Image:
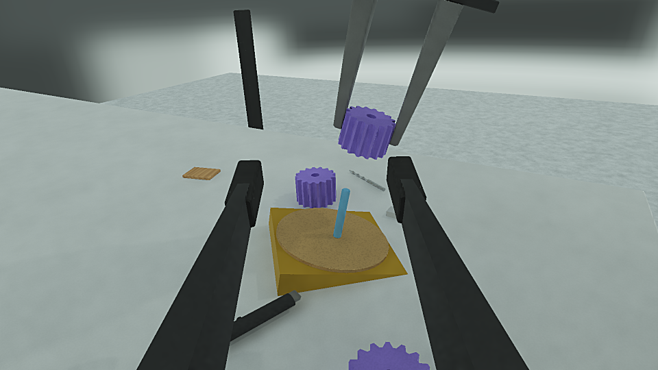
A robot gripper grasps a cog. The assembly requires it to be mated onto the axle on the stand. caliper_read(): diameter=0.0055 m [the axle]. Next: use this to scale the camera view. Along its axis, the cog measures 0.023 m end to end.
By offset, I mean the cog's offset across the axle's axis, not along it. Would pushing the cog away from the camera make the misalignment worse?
Yes
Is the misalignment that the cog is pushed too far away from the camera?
Yes
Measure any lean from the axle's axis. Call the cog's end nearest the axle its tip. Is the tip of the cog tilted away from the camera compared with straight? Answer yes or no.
yes
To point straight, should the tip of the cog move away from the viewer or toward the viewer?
toward
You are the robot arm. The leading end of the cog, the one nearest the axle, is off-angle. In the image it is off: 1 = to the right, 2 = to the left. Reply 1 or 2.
2
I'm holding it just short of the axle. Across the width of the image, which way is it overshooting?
To the right.
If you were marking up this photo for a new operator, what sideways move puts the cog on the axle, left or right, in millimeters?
Left, 4.5 mm
